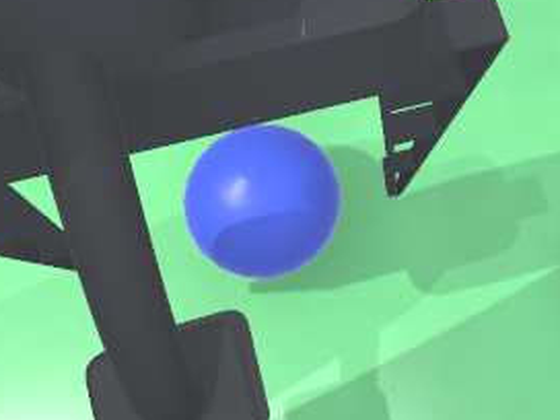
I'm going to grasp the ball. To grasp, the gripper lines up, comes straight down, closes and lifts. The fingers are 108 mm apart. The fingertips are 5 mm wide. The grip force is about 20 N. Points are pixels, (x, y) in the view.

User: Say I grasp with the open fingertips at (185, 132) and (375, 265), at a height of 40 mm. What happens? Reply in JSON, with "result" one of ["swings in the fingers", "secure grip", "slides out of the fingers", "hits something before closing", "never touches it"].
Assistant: {"result": "secure grip"}
